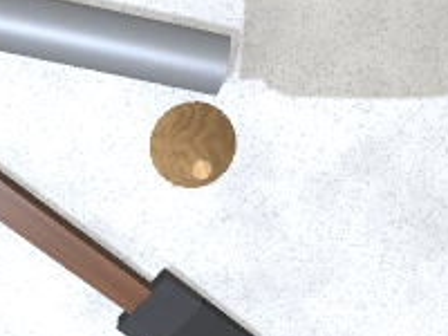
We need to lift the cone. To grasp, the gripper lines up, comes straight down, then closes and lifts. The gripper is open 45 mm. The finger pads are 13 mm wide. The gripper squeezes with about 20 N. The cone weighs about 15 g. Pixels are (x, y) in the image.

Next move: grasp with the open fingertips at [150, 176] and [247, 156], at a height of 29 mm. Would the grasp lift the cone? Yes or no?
Yes
